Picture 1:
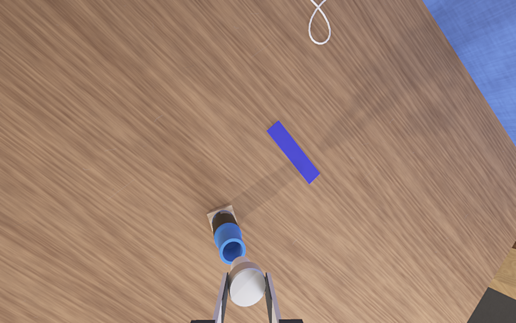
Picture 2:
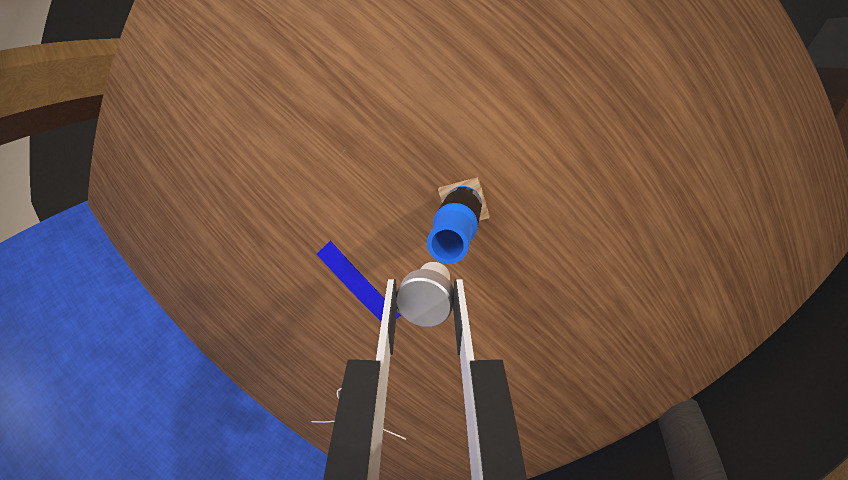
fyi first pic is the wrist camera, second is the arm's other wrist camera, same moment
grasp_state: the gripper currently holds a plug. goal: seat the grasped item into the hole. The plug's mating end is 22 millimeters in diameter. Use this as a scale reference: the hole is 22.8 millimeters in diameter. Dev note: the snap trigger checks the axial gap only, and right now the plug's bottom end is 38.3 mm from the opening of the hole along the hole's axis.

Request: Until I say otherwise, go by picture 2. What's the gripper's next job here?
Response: Move the plug 0.4 cm nearer to the camera. Then push it straight in.

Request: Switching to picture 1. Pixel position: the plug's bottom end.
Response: (240, 266)

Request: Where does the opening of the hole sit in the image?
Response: (232, 251)

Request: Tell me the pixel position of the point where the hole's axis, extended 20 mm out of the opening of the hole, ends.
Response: (235, 260)

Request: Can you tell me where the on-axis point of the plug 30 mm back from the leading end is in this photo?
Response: (247, 286)

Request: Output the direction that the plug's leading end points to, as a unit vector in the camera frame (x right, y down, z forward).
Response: [-0.25, -0.03, 0.97]

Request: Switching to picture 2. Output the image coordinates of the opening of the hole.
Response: (447, 244)

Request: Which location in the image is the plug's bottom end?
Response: (434, 275)

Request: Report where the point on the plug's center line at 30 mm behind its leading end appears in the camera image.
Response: (423, 302)

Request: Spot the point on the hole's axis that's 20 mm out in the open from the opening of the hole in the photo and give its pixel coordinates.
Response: (442, 256)

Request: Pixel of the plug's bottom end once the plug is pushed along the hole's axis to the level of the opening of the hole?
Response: (444, 250)

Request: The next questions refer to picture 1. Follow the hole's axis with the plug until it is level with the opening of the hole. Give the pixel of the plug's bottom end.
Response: (234, 247)
